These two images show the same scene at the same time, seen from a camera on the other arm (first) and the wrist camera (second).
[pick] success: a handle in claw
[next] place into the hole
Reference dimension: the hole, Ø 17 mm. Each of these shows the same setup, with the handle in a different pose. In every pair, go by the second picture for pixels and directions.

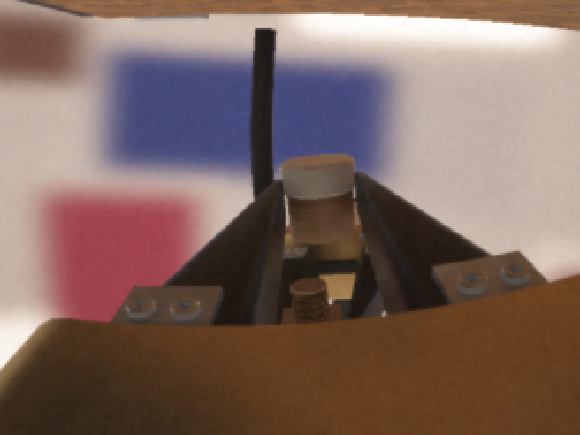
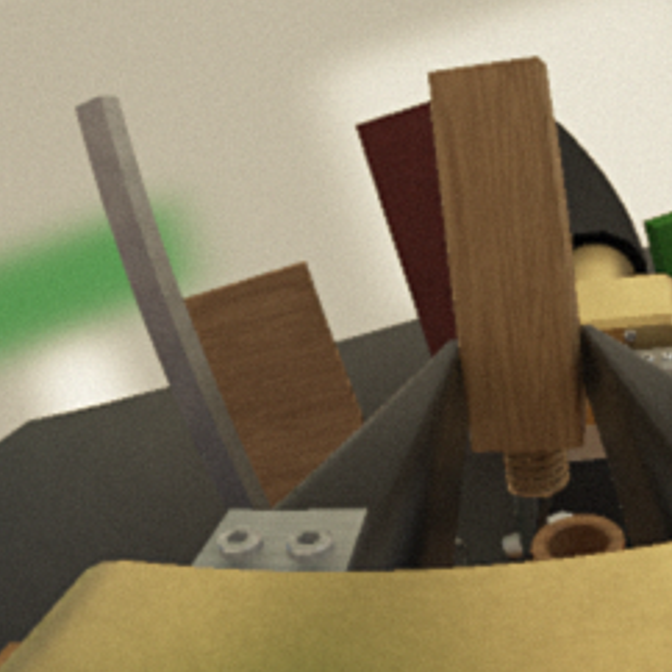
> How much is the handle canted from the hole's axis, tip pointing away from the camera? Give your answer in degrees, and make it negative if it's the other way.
-3

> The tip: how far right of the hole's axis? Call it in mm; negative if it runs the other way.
-8.8

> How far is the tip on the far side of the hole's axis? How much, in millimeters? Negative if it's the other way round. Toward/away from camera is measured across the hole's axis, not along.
-4.6

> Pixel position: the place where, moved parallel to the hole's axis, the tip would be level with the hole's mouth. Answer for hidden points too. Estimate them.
[546, 555]

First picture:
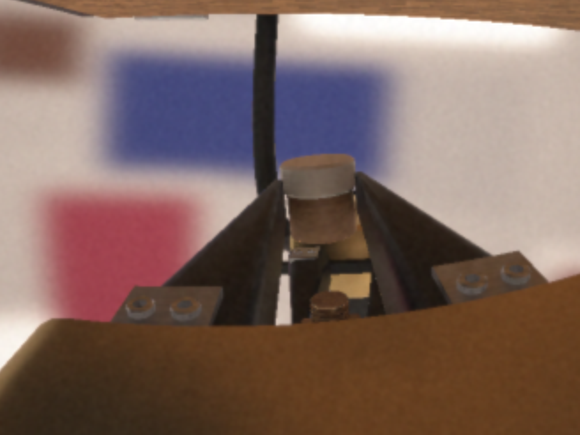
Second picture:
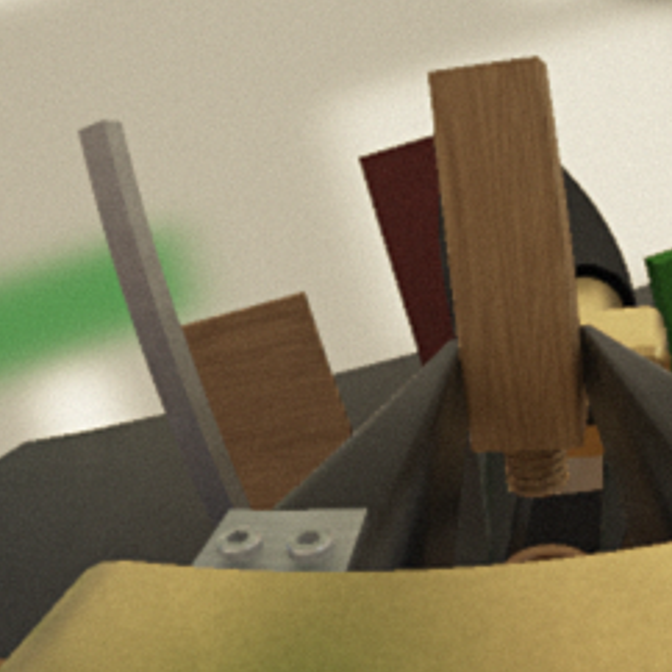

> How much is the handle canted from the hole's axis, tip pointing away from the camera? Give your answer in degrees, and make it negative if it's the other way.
0

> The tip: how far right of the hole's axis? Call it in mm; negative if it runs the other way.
0.0

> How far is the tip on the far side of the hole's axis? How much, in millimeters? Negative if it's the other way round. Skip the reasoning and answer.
0.0

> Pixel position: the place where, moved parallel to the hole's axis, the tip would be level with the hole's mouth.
[546, 571]

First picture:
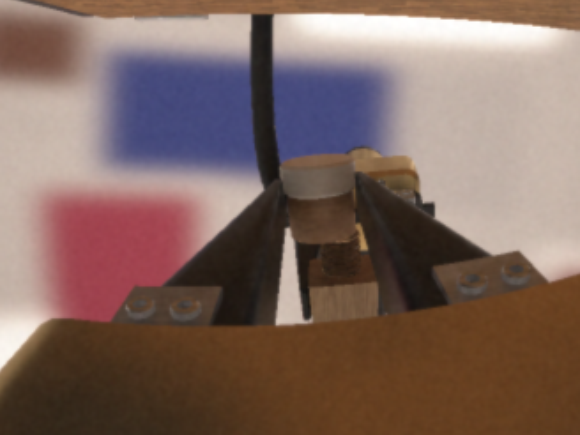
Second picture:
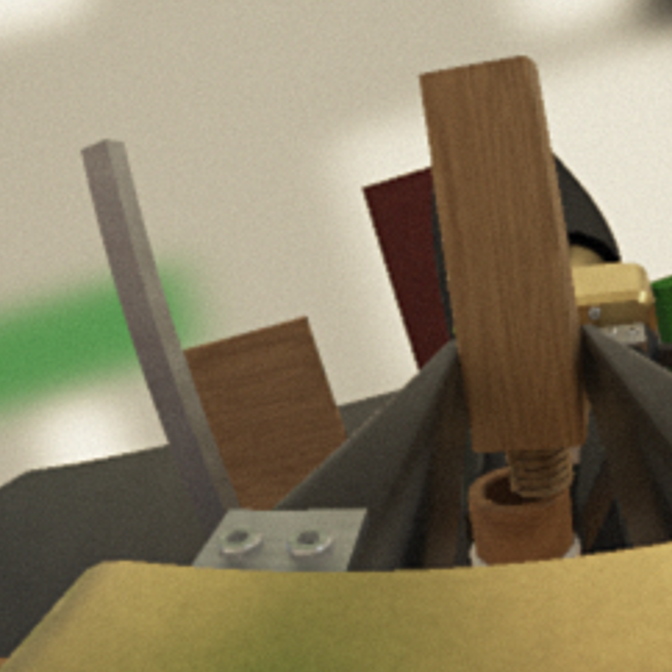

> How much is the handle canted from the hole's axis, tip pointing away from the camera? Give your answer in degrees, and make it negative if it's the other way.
1

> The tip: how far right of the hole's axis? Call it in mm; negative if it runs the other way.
6.1

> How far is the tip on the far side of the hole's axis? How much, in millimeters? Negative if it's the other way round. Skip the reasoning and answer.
-0.3

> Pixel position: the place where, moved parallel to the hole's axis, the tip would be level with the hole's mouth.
[542, 484]

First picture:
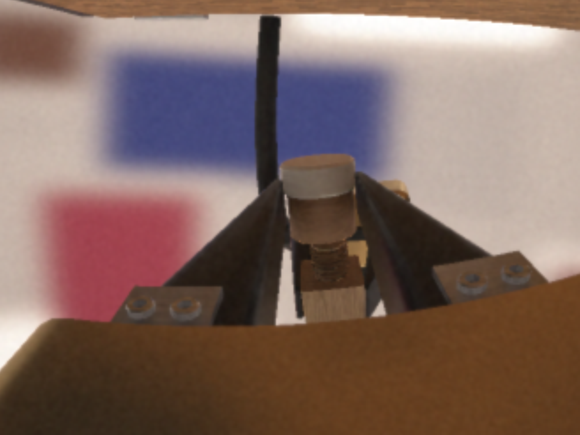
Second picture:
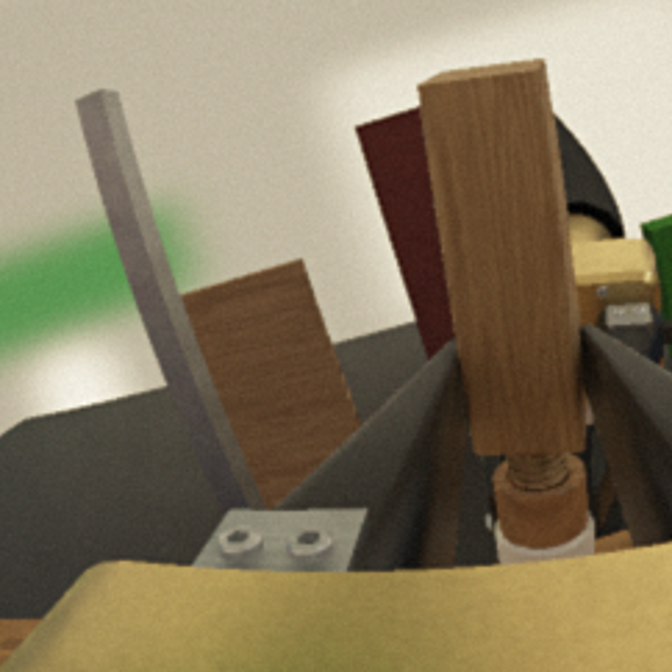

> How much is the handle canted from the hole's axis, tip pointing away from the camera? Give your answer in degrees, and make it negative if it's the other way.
8

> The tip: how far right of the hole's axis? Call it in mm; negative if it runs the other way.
0.2

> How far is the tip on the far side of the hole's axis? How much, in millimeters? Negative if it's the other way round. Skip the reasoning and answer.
-9.2

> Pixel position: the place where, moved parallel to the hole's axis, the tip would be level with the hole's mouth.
[541, 490]

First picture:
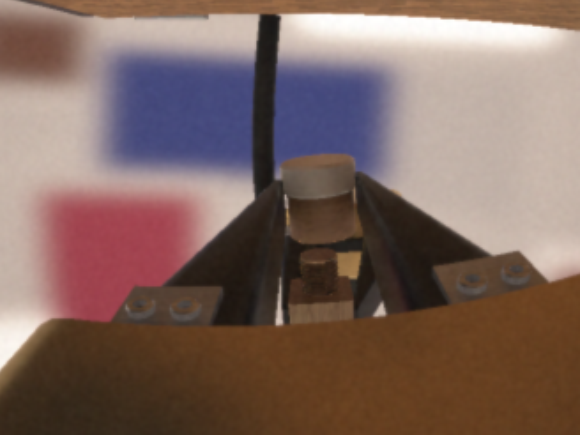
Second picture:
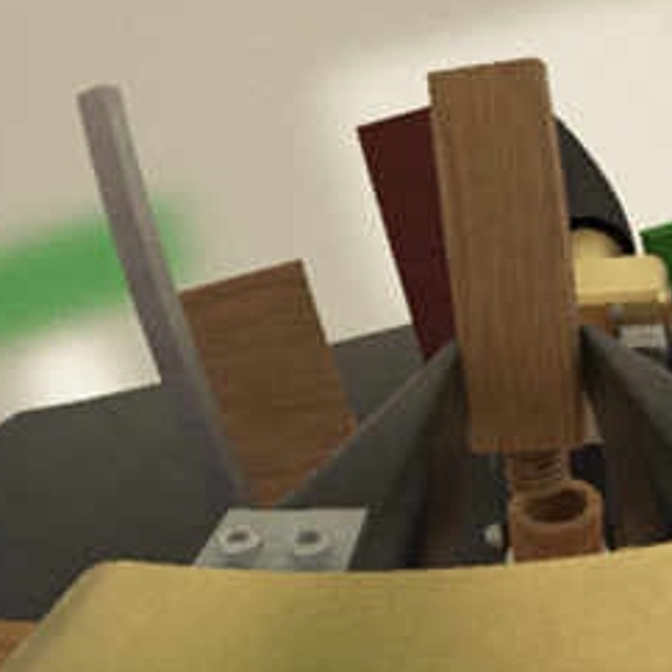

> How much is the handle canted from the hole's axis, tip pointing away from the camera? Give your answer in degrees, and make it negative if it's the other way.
-2

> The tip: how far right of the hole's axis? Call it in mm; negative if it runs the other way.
-3.8

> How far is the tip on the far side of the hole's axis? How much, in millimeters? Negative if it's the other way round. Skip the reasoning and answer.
-6.6

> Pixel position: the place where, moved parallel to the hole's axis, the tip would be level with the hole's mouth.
[541, 518]

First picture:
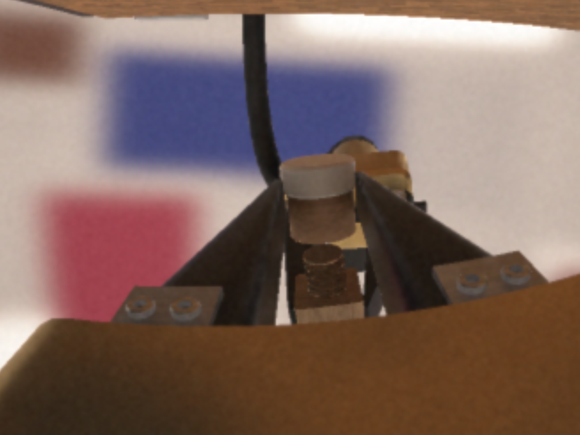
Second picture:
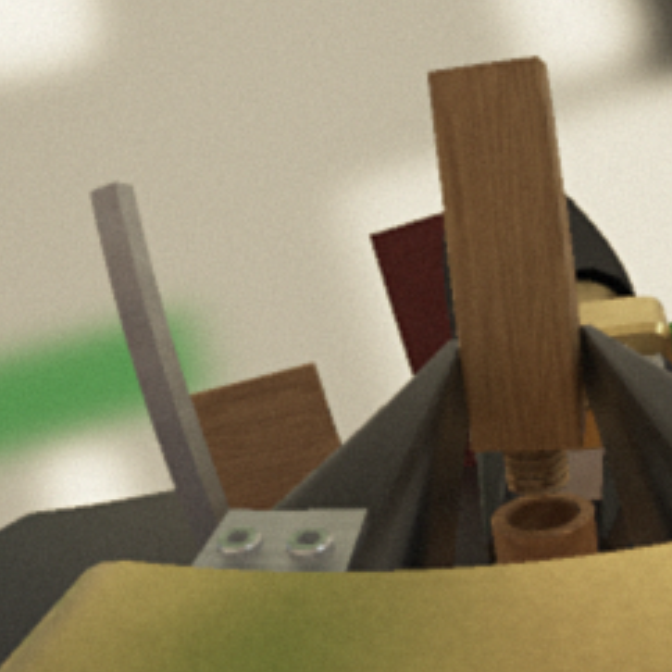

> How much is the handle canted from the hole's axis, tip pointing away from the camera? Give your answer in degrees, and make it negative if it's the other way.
7

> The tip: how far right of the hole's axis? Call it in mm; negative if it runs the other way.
-0.1

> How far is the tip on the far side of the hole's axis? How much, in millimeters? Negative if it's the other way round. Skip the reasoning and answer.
4.9

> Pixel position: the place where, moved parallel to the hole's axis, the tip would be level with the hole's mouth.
[541, 504]
